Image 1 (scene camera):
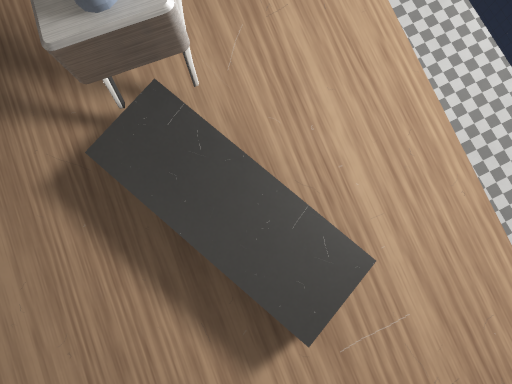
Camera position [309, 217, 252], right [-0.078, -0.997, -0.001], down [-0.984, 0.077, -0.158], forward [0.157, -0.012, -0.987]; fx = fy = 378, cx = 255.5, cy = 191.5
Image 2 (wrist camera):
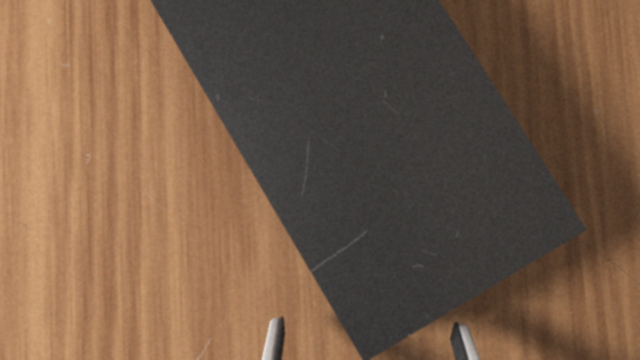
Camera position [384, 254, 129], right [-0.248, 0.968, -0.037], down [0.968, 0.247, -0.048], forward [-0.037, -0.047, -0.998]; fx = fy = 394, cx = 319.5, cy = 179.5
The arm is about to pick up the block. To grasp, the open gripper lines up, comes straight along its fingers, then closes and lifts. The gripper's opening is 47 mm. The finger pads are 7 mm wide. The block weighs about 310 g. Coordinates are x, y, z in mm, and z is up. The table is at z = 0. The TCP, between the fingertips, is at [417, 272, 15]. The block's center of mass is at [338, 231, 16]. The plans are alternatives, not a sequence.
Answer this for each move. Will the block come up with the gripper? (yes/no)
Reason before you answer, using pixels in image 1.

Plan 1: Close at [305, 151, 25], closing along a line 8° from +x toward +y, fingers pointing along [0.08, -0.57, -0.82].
Open fingertips: [356, 212] and [377, 290]
Their height above the table: 25 mm
Way in: clear.
The fingers overlap it by 11 mm from their tips.
They meet a corner or a slope.
That's too steep for friction to hold.
Answer: no

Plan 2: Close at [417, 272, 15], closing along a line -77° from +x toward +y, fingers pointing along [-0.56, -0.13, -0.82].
Open fingertips: [124, 105] and [193, 84]
Their height above the table: 15 mm
Way in: clear.
The fingers overlap it by 8 mm from their tips.
They only catch its edge, so the first finger pushes it aside.
Answer: no
